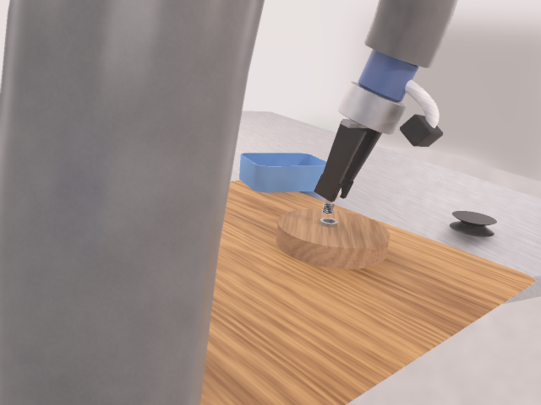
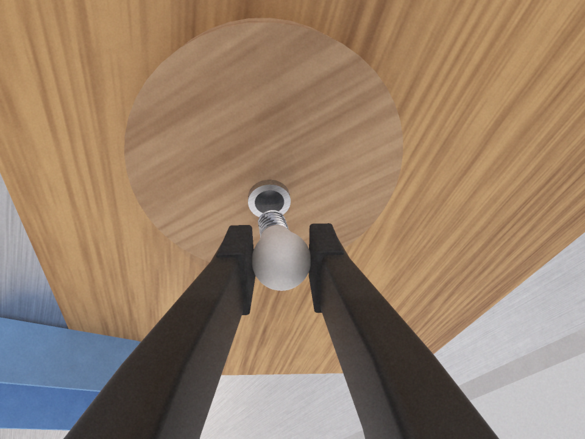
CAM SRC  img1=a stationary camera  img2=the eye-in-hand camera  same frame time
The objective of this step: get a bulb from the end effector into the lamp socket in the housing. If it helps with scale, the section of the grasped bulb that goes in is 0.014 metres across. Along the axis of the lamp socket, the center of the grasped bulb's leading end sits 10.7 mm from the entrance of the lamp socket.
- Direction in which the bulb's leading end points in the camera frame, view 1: [-0.12, 0.90, 0.41]
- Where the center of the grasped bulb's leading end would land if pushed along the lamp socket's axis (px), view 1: (326, 220)
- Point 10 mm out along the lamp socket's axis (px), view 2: (270, 214)
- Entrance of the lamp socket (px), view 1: (329, 220)
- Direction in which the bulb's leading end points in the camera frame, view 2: [-0.20, -0.55, 0.81]
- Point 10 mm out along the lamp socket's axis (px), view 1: (330, 213)
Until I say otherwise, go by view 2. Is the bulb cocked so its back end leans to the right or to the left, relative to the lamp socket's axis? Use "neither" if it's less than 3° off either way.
Right
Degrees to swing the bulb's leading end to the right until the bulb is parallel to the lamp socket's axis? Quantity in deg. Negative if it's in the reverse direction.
5
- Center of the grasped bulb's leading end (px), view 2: (271, 221)
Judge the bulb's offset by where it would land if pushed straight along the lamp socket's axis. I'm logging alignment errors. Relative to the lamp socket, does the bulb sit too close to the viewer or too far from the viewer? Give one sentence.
It sits too far from the viewer.
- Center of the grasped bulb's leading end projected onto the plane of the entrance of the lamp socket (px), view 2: (270, 208)
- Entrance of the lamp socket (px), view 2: (269, 202)
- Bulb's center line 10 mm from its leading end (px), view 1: (328, 204)
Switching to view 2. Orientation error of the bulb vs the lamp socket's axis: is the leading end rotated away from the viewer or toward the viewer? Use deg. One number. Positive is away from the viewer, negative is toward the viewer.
6
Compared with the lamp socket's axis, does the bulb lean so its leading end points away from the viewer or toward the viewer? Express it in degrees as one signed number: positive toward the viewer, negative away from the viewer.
-6
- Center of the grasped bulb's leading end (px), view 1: (327, 212)
